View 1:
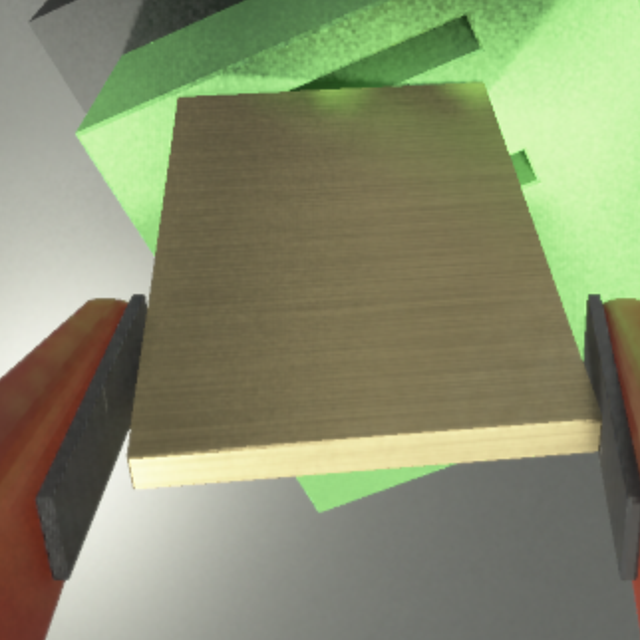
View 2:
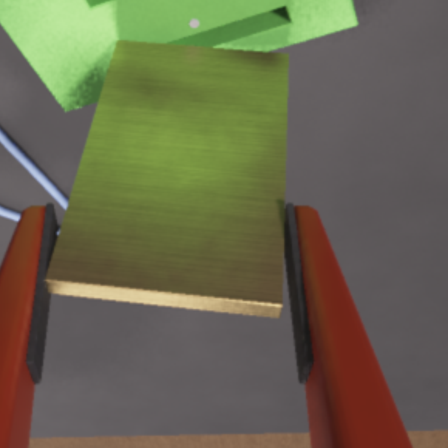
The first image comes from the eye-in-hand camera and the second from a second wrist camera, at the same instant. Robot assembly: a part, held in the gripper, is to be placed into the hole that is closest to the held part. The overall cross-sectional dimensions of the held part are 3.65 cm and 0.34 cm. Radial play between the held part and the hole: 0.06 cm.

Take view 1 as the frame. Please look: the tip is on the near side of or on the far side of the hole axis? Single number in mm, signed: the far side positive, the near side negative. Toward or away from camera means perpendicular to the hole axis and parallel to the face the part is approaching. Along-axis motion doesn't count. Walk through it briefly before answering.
View 1: tip at [333, 101], hole at [332, 93]
View 2: tip at [201, 52], hole at [203, 41]
Let g be the gap along the axis, d the offset away from view 1's camera, and s the offset to the right in view 1
s ≈ 0.3 mm
In view 1 it looks 1.0 mm out along the axis: 0.36 g + 0.93 d = 1.0
In view 2 it looks 2.2 mm out along the axis: 0.63 g - 0.76 d - 0.16 s = 2.2
Solving: g = 3.3 mm, d = -0.2 mm
=> -0.2
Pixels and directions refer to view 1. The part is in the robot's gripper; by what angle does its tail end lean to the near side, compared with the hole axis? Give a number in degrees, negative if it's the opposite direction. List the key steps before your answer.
Tip at [333, 101]
50 mm back along its center line: [359, 348]
If it were straight, that would be at [303, 319]
The difference has a component of 23.1 px to the far side
At about 9.84 px/mm, that's 23.1 / 9.84 = 2.3 mm
Its tail end leans asin(2.3 / 50) = 3° that way, so its tip points to the near side
=> -3
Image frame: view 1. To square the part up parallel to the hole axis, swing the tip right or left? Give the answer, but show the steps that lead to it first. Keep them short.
Tip at [333, 101]
50 mm back along its center line: [359, 348]
If it were straight, that would be at [303, 319]
The difference has a component of 59.8 px right
At about 11.71 px/mm, that's 59.8 / 11.71 = 5.1 mm
Its tail end leans asin(5.1 / 50) = 6° that way, so its tip points left
=> Right
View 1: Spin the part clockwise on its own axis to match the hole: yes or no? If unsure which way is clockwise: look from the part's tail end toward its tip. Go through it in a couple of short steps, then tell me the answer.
Across its tip, its midline runs from [179, 109] to [483, 94]
Matched to the hole, that would run from [199, 162] to [472, 39]
So it's rolled about 23° clockwise
=> No
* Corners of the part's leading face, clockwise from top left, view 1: [177, 96], [483, 81], [483, 107], [181, 122]
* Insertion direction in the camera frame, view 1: [-0.03, -0.52, 0.86]
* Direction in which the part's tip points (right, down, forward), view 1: [-0.13, -0.57, 0.81]
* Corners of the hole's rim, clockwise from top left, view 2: [120, 58], [285, 7], [291, 23], [129, 73]
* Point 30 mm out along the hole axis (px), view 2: [202, 143]
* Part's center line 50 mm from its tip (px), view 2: [173, 231]
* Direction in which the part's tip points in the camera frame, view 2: [0.13, -0.72, 0.68]
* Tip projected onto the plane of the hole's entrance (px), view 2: [201, 42]
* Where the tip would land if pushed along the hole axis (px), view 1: [334, 91]
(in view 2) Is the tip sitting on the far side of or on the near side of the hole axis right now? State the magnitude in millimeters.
Far side, 0.2 mm
